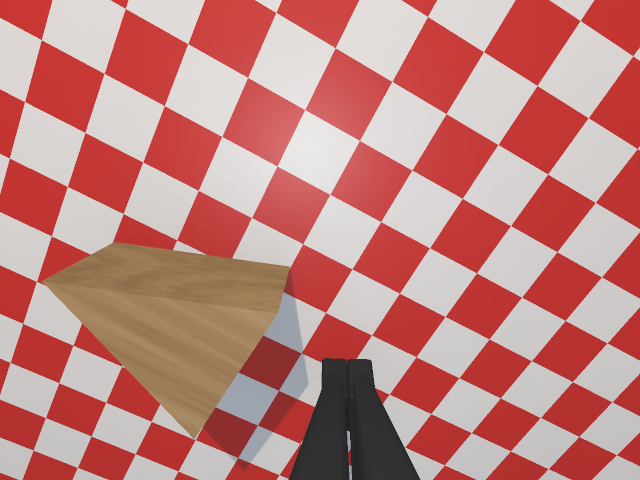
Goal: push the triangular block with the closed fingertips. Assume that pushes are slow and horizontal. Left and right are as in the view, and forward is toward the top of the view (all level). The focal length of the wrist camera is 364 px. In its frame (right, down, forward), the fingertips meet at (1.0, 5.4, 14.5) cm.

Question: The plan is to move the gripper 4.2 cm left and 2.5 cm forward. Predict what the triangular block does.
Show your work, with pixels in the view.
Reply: The push goes from (345, 376) to (236, 318).
In the view, it goes mostly left.
The center of mass is at (194, 318). Projected to the push's height, it's at (204, 303).
The push's line passes through the center of mass.
Pushing left, through the center of mass, slides it with almost no turn.
Answer: It slides along with almost no turn.
